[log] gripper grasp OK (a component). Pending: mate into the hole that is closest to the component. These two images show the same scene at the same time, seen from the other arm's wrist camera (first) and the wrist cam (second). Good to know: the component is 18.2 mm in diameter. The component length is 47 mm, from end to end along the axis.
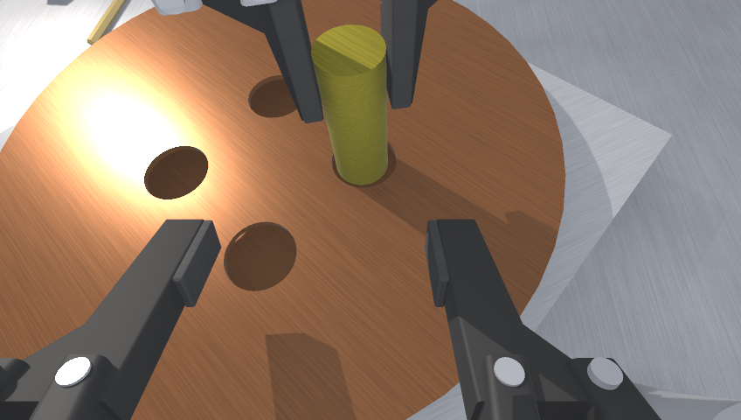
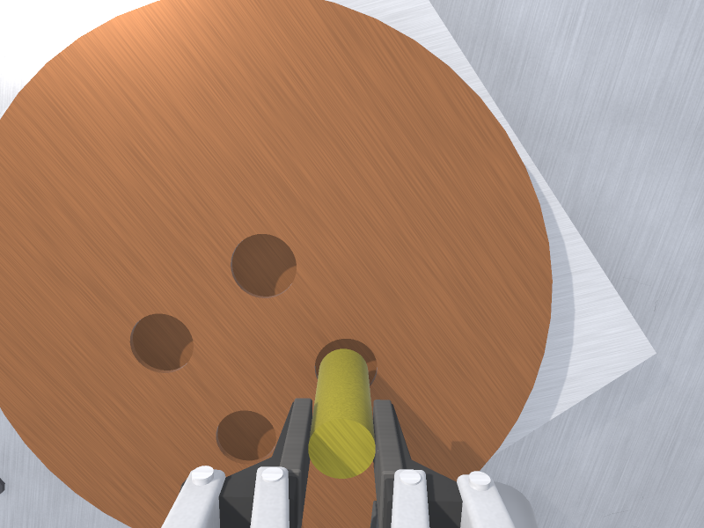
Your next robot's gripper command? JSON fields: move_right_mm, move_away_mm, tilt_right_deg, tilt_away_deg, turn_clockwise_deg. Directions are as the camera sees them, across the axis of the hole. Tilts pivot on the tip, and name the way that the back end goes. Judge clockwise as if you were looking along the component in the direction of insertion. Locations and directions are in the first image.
{"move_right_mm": 0.8, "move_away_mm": 1.5, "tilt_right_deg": 0, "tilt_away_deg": 0, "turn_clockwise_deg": 0}
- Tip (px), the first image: (362, 163)
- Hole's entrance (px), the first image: (364, 159)
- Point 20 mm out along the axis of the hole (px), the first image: (359, 121)
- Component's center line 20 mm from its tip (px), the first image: (357, 125)
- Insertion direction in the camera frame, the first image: [0.05, 0.47, 0.88]
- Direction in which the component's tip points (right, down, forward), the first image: [0.05, 0.47, 0.88]
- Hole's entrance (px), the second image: (346, 368)
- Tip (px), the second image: (343, 371)
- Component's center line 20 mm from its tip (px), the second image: (342, 398)
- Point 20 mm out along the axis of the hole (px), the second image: (345, 394)
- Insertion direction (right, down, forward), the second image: [0.00, -0.22, 0.97]
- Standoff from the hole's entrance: 0 mm
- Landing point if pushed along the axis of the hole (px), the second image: (343, 371)
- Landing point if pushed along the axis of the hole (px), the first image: (362, 163)
